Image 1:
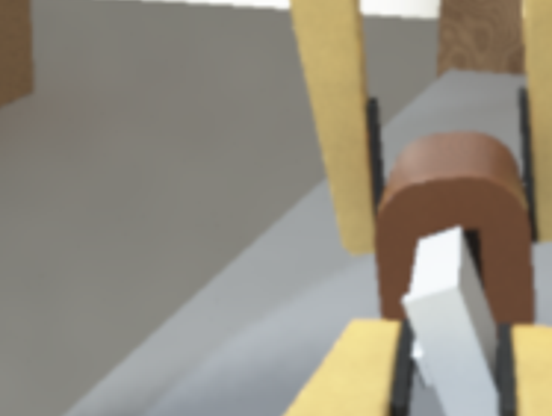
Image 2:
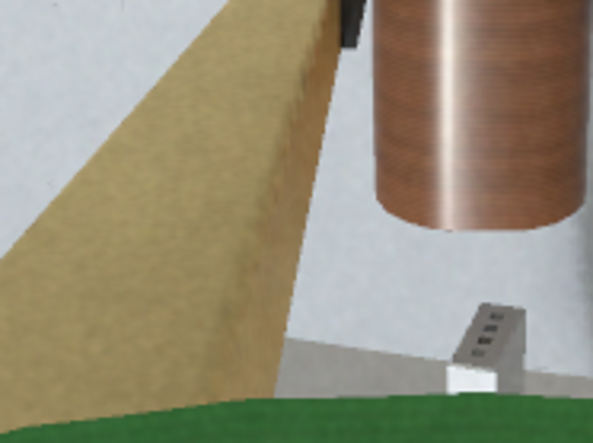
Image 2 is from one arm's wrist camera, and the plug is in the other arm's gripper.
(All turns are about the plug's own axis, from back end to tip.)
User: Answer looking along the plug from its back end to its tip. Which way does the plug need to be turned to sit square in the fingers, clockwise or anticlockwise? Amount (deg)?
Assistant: 21 degrees clockwise
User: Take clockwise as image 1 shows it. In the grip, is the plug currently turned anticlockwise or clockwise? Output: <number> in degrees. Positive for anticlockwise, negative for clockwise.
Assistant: +21
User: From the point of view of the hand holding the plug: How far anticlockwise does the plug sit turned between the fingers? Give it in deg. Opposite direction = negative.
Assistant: +21
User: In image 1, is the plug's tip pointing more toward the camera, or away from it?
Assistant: Away
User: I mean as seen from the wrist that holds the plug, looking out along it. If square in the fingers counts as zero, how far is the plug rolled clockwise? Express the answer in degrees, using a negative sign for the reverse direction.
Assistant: -21
